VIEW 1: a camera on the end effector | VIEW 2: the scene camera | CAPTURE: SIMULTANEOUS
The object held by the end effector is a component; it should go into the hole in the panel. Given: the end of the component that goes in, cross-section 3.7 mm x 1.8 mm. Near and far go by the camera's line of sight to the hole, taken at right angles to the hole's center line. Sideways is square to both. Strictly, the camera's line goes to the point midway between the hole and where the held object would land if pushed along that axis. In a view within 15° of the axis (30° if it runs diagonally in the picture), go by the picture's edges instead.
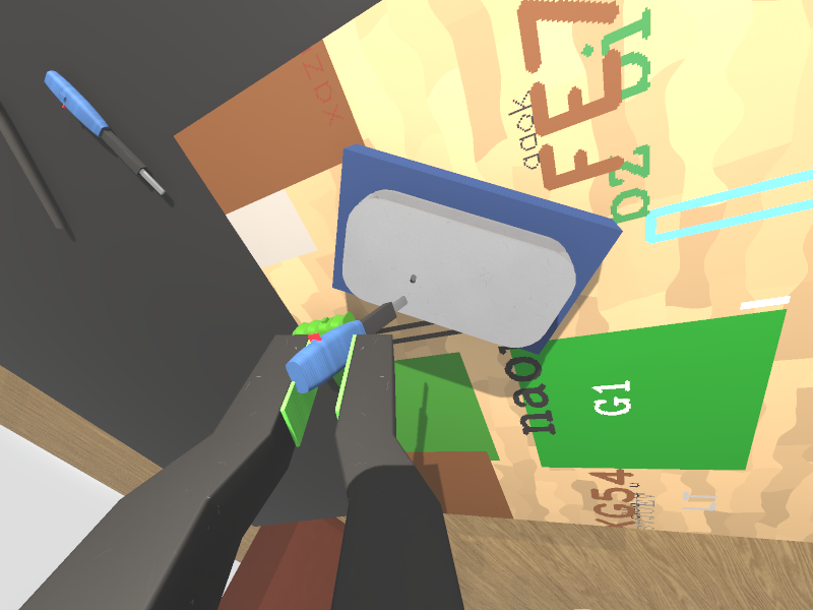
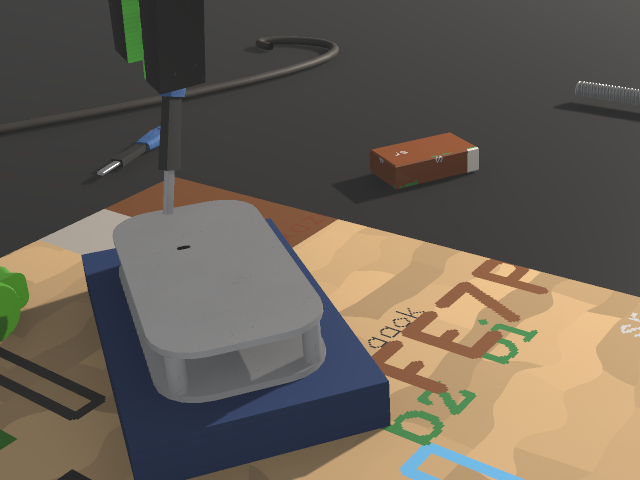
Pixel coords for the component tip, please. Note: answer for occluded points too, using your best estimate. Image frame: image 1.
x=404, y=300

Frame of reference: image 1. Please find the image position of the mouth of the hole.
x=413, y=279

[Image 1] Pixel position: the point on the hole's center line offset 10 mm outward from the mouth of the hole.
x=407, y=291

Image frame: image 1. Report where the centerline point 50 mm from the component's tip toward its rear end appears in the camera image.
x=328, y=355

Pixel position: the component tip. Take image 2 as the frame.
x=167, y=213

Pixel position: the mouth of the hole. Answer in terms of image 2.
x=183, y=247

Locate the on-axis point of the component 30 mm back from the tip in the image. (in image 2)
x=171, y=112

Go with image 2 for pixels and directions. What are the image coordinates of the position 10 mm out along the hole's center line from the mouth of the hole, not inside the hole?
x=179, y=217

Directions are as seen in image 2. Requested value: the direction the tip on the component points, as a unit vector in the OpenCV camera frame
[-0.06, 0.98, 0.17]

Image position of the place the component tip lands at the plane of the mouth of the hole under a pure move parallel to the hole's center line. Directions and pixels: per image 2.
x=173, y=249

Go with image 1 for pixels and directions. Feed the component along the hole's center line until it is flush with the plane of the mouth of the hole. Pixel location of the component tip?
x=411, y=285

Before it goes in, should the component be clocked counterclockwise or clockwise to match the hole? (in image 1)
clockwise

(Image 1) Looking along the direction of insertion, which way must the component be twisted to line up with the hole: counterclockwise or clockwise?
clockwise

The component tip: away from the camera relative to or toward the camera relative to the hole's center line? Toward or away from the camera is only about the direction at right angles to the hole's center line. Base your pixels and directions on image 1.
Away

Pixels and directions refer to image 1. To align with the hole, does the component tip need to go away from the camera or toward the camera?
Toward

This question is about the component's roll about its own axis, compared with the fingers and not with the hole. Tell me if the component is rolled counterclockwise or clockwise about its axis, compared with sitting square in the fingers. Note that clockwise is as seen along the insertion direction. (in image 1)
Counterclockwise

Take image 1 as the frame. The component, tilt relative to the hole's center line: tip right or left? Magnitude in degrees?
Right, 14 degrees

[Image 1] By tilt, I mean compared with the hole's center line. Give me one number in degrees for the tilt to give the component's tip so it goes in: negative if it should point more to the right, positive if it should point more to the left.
+14°

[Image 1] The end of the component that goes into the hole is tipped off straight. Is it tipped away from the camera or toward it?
away

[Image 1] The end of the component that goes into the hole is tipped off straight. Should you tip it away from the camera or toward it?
toward
